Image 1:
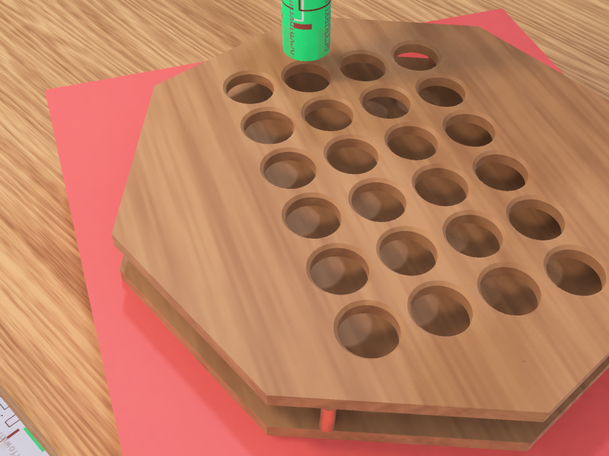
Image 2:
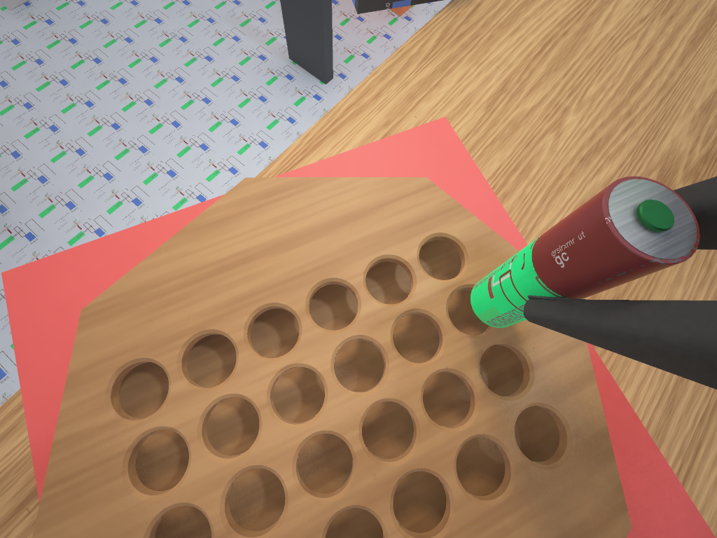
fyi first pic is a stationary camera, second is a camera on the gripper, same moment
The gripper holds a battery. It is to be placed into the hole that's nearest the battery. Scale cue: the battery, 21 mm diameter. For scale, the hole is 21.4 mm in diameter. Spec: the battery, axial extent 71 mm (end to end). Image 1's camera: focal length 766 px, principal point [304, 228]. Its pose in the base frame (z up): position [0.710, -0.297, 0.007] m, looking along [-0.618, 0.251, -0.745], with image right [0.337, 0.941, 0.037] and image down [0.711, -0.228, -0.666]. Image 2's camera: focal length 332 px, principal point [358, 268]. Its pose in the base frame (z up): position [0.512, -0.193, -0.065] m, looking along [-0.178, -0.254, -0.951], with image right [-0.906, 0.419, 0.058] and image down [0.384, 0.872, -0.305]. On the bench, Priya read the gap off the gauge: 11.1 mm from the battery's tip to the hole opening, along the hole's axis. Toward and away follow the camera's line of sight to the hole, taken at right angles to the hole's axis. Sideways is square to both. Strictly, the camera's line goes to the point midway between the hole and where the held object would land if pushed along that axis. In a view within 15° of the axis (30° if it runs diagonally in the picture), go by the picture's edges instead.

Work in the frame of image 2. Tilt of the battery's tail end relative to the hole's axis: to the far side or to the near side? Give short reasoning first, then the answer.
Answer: Tip at [495, 302]
50 mm back along its center line: [583, 254]
If it were straight, that would be at [580, 262]
The difference has a component of 7.3 px to the far side
At about 3.31 px/mm, that's 7.3 / 3.31 = 2.2 mm
Its tail end leans asin(2.2 / 50) = 3° that way, so its tip points to the near side
Answer: Far side
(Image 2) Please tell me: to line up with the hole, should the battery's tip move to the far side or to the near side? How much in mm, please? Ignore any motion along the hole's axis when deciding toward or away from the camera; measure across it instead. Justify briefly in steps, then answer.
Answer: Image 2: tip at [495, 302], hole at [473, 310]
Image 1: tip at [306, 48], hole at [307, 75]
Let g be the gap along the axis, d the offset away from image 2's camera, and s the offset downward in image 2
s ≈ 0.8 mm
In image 2 it looks 9.3 mm out along the axis: 0.42 g + 0.91 d - 0.01 s = 9.3
In image 1 it looks 11.9 mm out along the axis: 0.8 g + 0.56 d + 0.22 s = 11.9
Solving: g = 11.1 mm, d = 5.1 mm
Answer: Near side, 5.1 mm
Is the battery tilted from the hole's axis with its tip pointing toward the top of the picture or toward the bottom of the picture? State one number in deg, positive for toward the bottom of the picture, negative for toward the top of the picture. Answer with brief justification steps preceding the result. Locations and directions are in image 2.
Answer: Tip at [495, 302]
50 mm back along its center line: [583, 254]
If it were straight, that would be at [580, 262]
The difference has a component of 6.1 px toward the top of the picture
At about 3.96 px/mm, that's 6.1 / 3.96 = 1.5 mm
Its tail end leans asin(1.5 / 50) = 2° that way, so its tip points toward the bottom of the picture
Answer: 2
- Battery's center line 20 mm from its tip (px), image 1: [306, 8]
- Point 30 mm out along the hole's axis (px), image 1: [310, 18]
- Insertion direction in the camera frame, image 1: [-0.04, 0.67, 0.75]
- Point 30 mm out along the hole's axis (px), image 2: [506, 294]
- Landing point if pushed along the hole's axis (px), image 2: [483, 307]
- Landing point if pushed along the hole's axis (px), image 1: [305, 68]
